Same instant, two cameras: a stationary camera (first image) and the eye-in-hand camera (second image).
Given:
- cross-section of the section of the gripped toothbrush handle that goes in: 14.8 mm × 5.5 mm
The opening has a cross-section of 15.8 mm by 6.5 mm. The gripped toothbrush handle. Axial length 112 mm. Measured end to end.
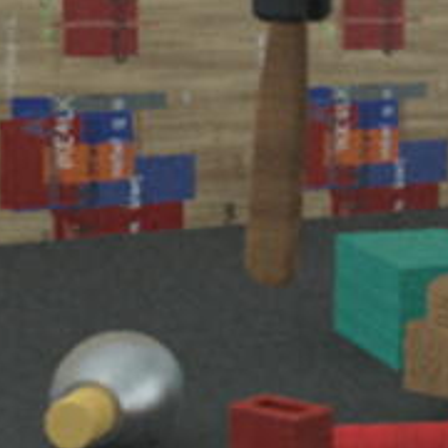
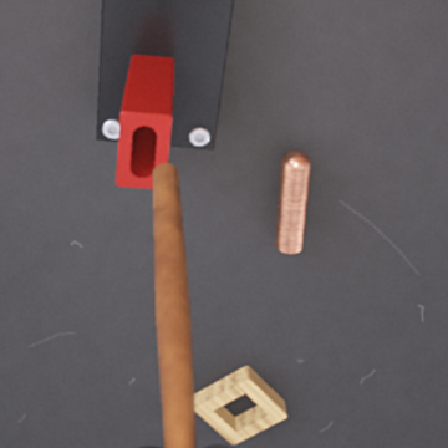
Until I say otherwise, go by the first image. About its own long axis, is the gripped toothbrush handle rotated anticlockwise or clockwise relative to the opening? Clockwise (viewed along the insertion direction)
anticlockwise
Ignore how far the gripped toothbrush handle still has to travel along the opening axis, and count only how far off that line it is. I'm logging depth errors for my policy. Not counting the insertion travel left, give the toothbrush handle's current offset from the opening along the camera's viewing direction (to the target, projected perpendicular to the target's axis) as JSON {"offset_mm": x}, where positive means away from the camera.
{"offset_mm": 10.7}
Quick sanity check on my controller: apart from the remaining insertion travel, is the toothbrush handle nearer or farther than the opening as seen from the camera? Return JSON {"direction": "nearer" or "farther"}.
{"direction": "farther"}
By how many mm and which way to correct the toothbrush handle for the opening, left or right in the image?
2.9 mm right
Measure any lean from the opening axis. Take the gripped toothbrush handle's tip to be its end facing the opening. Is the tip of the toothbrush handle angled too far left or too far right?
Too far left
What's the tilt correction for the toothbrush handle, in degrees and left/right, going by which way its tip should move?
3° right
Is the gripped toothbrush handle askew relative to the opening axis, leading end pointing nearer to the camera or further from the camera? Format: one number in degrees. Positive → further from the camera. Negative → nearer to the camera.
-1
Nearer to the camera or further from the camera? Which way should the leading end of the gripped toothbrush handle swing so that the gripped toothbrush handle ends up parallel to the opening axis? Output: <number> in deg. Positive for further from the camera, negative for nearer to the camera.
+1
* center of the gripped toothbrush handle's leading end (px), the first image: (270, 284)
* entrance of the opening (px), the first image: (281, 406)
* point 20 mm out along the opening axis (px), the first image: (282, 325)
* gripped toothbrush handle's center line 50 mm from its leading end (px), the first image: (284, 83)
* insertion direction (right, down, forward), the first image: [-0.03, 0.99, 0.12]
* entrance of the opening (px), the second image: (143, 152)
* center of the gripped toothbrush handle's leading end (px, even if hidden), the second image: (165, 181)
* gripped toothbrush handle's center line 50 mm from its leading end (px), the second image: (176, 370)
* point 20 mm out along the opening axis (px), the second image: (138, 195)
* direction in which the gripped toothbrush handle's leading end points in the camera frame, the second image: [-0.08, -0.47, 0.88]
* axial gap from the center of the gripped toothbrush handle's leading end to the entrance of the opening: 28.1 mm
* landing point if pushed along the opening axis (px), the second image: (168, 122)
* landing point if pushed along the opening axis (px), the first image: (269, 395)
